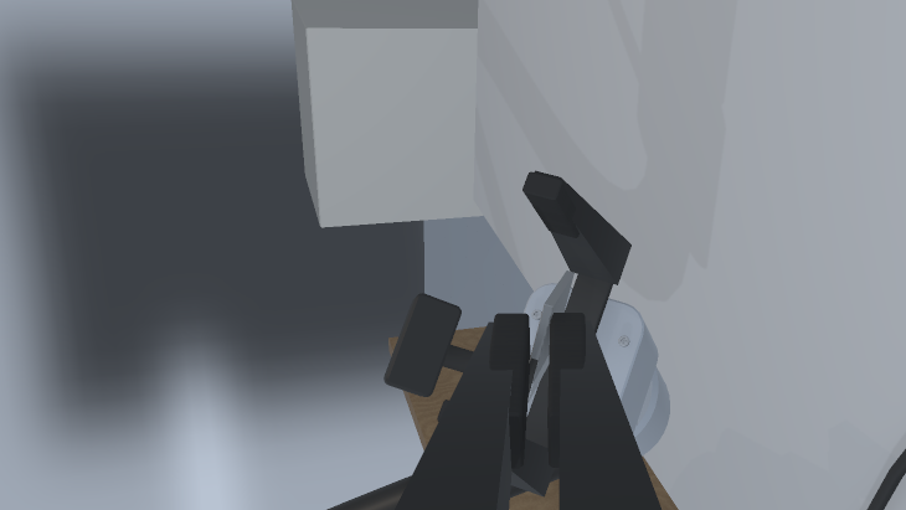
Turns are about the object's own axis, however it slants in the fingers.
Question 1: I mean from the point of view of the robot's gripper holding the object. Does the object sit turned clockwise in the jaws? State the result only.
yes
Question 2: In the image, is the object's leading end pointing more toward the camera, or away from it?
away
